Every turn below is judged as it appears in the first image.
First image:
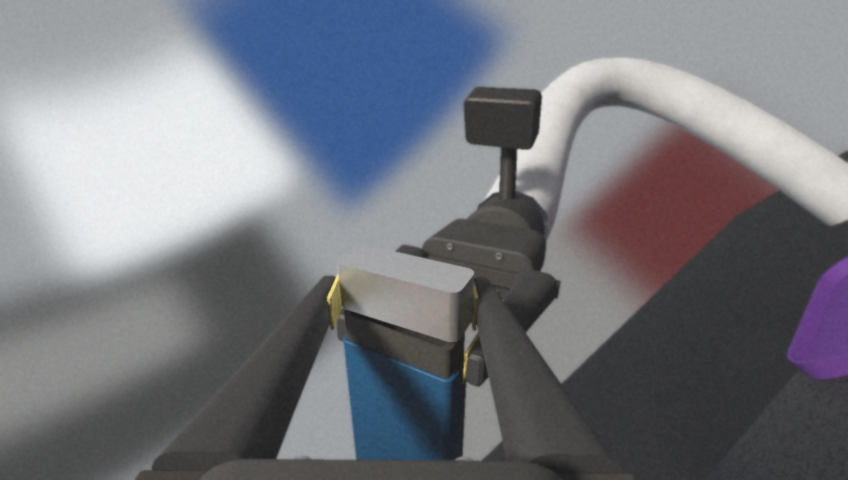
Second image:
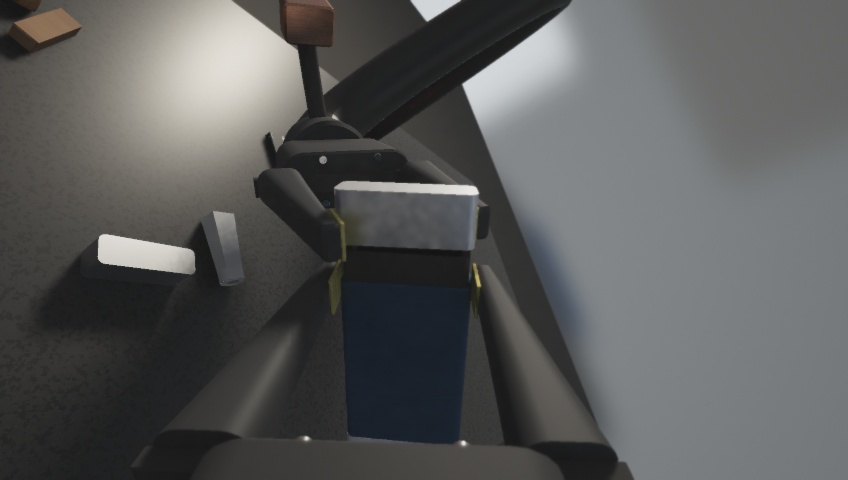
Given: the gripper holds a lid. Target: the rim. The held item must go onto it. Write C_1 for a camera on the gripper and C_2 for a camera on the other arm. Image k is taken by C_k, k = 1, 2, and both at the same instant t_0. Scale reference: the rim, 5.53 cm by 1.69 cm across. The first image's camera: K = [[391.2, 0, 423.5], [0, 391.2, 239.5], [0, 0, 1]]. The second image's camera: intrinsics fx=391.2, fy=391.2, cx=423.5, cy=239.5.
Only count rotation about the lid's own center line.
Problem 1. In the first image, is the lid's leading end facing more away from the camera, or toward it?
Away
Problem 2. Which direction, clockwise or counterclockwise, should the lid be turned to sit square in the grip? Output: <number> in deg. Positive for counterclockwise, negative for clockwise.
27.3
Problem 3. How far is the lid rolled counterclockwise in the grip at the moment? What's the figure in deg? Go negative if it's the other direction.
-27.3
